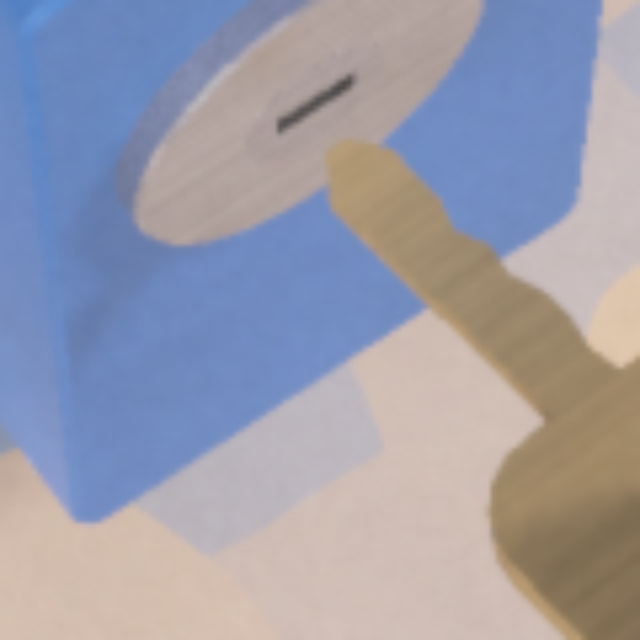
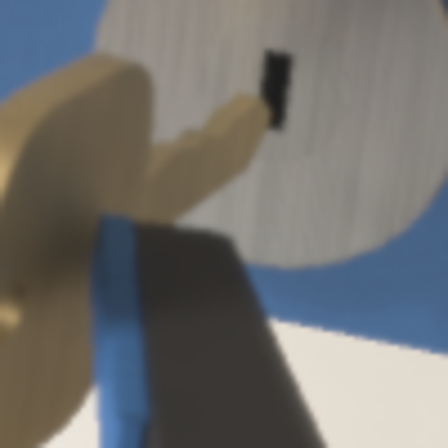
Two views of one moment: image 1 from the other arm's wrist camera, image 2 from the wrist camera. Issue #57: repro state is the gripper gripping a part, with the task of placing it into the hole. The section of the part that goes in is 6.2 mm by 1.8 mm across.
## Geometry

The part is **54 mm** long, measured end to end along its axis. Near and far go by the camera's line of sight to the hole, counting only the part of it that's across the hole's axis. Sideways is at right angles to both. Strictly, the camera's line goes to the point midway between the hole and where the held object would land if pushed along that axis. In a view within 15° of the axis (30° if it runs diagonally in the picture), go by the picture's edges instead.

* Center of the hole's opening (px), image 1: [315, 103]
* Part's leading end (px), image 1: [337, 152]
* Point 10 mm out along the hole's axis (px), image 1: [397, 207]
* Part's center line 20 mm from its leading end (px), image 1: [518, 328]
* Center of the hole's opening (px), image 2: [274, 90]
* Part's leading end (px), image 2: [257, 119]
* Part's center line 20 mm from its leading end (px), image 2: [162, 184]
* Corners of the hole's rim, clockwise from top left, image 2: [264, 48], [294, 53], [284, 132], [254, 126]
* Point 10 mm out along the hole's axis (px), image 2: [254, 131]
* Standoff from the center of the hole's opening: 4.3 mm
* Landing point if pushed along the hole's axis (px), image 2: [265, 102]
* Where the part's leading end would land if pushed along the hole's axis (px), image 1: [302, 108]

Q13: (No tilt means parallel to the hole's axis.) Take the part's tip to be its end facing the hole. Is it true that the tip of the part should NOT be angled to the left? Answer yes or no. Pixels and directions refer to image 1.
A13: yes

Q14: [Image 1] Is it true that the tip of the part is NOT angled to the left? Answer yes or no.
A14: no

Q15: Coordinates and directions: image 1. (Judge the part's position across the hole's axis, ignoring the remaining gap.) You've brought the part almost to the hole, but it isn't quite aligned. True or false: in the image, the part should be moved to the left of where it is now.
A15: False

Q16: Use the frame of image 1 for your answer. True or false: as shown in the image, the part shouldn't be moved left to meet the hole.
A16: True

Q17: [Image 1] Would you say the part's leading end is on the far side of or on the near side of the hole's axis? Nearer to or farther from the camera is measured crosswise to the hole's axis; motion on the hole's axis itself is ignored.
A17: Near side

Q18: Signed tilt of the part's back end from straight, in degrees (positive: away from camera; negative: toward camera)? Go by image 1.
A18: -10°
